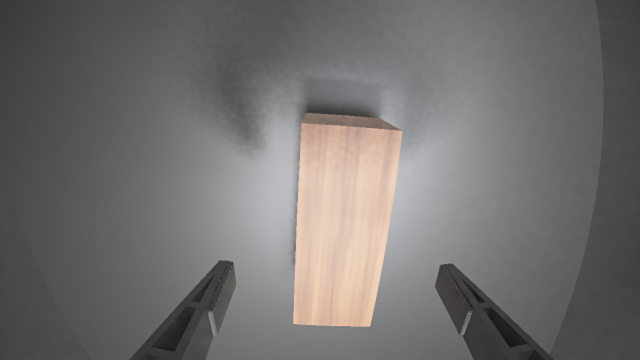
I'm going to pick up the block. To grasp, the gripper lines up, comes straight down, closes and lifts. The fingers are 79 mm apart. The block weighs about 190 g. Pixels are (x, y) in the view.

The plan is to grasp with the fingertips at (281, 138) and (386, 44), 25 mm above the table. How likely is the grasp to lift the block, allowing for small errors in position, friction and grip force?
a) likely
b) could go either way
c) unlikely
c
